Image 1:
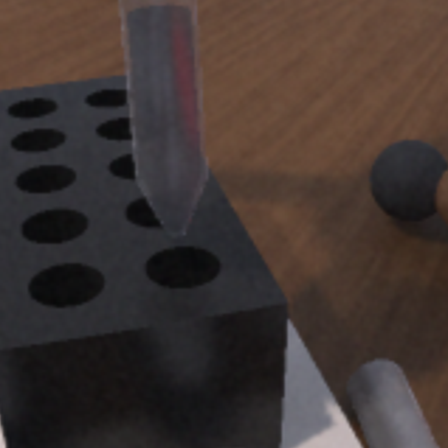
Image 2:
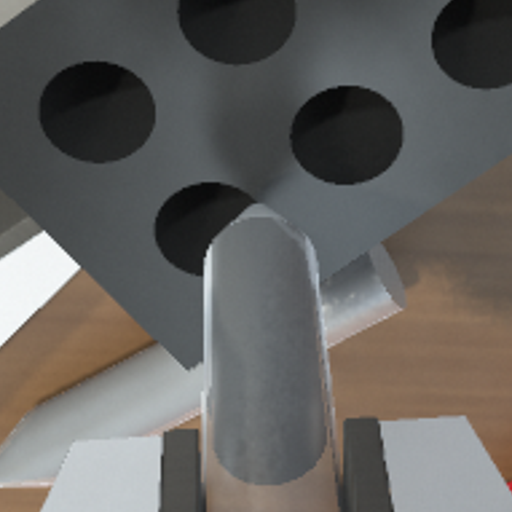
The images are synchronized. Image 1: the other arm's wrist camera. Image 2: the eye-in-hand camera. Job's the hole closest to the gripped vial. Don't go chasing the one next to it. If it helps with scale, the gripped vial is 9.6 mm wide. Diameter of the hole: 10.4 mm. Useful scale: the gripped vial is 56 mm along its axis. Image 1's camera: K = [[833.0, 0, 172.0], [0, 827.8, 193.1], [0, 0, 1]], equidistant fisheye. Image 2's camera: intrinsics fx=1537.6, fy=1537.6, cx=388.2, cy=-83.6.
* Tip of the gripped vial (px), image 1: (176, 233)
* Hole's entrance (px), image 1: (182, 266)
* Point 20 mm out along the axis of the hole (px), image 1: (177, 133)
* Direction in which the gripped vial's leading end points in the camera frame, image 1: [0.07, 0.90, 0.43]
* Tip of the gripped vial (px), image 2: (258, 215)
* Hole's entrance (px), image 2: (210, 230)
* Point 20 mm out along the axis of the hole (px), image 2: (201, 369)
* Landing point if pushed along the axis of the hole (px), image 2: (258, 202)
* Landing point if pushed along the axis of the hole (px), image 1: (177, 246)
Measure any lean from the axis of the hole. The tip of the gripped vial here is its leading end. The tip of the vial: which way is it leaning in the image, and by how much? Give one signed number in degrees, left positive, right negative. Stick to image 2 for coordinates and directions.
1.9°
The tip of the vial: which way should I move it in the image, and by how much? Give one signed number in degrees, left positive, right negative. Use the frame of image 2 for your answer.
-1.9°
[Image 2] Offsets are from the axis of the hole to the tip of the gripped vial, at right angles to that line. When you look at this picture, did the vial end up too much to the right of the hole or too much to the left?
right
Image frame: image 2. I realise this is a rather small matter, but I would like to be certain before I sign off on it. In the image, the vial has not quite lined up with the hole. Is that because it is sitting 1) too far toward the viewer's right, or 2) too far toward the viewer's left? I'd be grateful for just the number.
1
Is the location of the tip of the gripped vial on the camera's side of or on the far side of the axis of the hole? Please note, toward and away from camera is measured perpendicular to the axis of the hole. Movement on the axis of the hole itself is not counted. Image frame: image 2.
Camera's side
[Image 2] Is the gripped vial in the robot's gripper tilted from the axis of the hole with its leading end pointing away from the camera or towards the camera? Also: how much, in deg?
Away, 3.2°
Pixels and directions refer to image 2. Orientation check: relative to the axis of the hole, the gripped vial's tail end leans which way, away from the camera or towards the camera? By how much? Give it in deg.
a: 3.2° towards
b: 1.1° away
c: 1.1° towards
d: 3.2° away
a
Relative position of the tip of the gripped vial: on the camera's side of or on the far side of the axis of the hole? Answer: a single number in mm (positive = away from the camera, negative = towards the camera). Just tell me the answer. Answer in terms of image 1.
5.3
